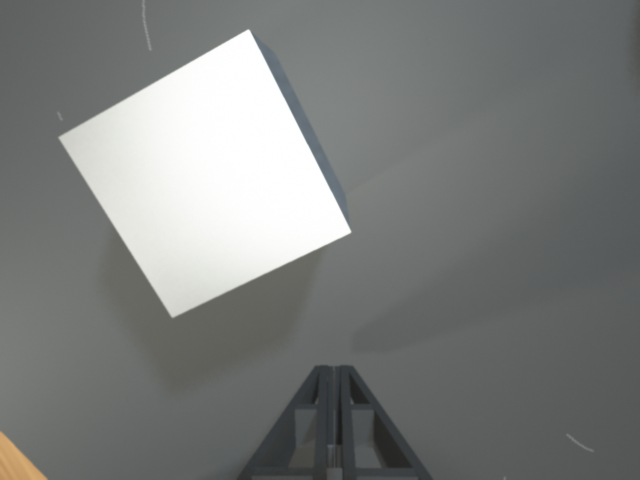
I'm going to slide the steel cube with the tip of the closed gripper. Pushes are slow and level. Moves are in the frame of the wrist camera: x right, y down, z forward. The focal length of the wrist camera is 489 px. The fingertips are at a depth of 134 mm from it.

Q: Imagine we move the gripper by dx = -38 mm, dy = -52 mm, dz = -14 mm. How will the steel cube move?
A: It slides, and turns clockwise by about 35° (seen from above).
